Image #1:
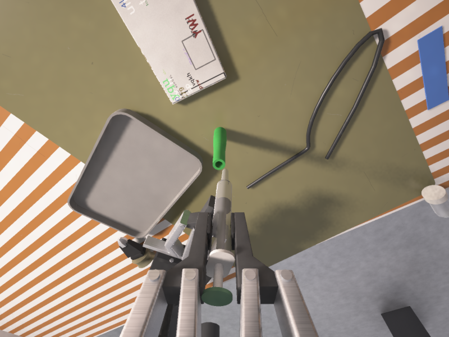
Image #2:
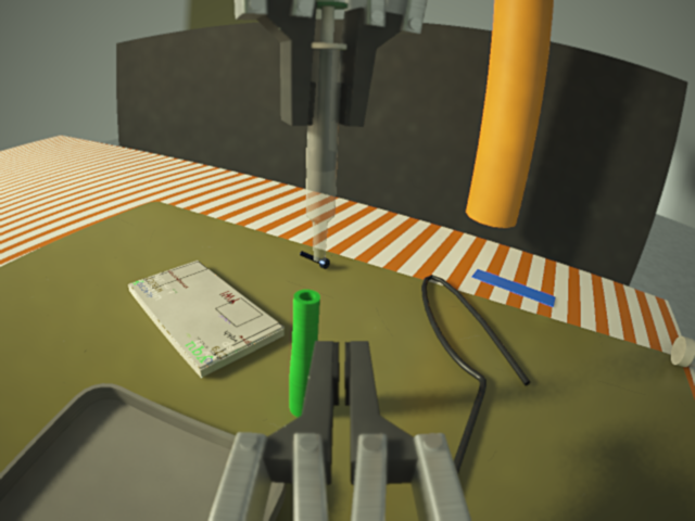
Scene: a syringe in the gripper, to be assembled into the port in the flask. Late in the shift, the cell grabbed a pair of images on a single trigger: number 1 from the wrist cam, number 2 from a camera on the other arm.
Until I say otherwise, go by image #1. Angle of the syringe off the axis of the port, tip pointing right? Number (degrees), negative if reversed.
2.4
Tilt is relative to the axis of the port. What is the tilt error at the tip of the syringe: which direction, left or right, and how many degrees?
Right, 2.4°
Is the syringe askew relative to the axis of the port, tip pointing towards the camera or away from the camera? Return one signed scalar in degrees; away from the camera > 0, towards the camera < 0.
-0.3
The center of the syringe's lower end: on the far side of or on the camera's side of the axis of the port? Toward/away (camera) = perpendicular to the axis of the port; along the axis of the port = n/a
camera's side
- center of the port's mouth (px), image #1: (218, 164)
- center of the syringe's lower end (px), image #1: (225, 171)
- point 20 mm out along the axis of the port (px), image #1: (218, 177)
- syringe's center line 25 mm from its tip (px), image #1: (224, 190)
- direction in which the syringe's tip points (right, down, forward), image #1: [0.04, -0.55, 0.84]
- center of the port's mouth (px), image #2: (307, 296)
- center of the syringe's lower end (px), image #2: (319, 258)
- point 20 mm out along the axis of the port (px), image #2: (308, 253)
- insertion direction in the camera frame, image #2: [-0.09, 0.88, 0.46]
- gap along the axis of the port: 15.2 mm
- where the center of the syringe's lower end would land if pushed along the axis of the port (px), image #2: (317, 290)
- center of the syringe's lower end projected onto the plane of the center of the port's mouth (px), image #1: (225, 161)
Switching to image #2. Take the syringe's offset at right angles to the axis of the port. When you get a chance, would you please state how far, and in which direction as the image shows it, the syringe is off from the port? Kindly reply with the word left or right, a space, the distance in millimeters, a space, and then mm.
right 4.3 mm
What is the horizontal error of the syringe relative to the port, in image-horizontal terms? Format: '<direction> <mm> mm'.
right 4.3 mm
